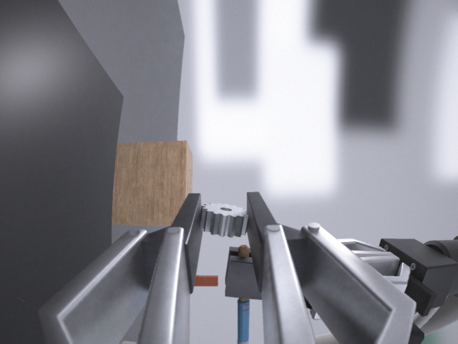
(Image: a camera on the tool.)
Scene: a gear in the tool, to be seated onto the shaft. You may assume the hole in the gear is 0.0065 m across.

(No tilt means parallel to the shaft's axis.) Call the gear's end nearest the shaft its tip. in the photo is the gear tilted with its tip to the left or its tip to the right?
left
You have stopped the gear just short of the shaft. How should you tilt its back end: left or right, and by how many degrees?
Left, 10°
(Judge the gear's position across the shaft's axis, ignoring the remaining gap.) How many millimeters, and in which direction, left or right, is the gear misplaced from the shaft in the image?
11 mm, left
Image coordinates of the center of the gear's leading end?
x=222, y=228
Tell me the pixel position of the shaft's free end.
x=243, y=245
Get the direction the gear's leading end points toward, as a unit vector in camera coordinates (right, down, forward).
[-0.15, 0.98, 0.10]
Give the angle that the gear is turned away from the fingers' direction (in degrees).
98 deg
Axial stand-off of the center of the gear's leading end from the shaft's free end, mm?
11 mm
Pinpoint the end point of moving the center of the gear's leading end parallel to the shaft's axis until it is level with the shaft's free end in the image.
x=223, y=247
